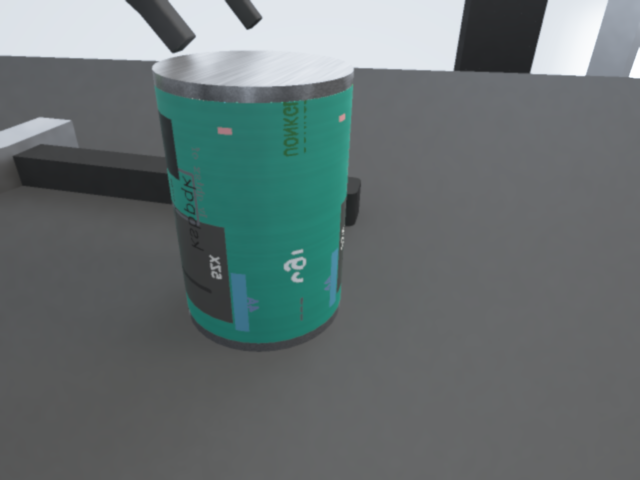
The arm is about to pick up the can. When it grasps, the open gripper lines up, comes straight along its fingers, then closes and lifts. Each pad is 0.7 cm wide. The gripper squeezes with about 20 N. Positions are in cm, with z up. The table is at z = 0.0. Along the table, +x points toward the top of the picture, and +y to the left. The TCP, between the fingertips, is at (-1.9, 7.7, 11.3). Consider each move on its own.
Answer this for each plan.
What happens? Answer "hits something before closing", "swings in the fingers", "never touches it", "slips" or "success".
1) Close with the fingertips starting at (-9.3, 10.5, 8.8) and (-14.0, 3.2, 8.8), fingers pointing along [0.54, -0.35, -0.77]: slips
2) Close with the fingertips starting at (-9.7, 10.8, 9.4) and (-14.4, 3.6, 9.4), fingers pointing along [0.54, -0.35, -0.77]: slips
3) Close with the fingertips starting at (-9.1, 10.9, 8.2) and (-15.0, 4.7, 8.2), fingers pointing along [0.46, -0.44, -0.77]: slips
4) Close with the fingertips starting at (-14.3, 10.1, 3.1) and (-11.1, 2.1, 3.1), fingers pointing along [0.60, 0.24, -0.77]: hits something before closing
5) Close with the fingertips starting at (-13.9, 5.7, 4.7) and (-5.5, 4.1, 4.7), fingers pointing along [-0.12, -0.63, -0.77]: success
